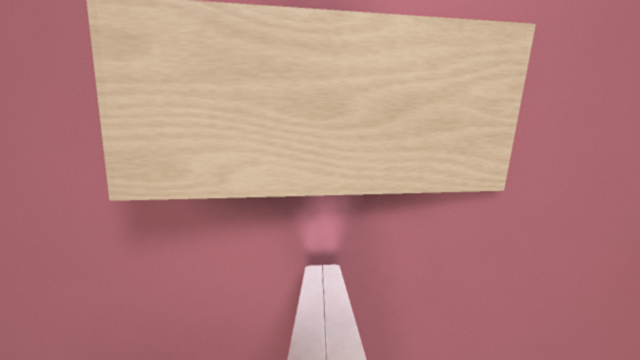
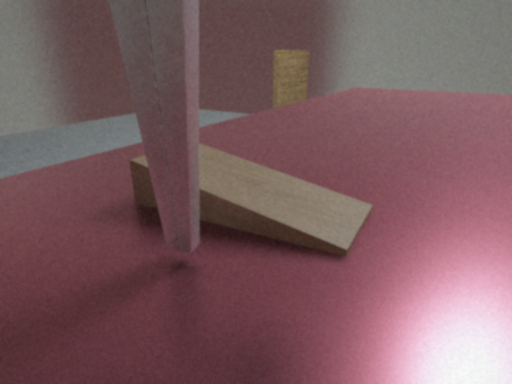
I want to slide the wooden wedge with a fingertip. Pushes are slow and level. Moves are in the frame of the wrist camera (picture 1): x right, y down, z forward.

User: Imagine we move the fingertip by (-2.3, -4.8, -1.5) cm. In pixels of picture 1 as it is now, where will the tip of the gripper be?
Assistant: (244, 120)

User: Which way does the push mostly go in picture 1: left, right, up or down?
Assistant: up

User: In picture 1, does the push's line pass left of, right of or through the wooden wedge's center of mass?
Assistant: Left of it

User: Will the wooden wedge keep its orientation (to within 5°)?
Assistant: No
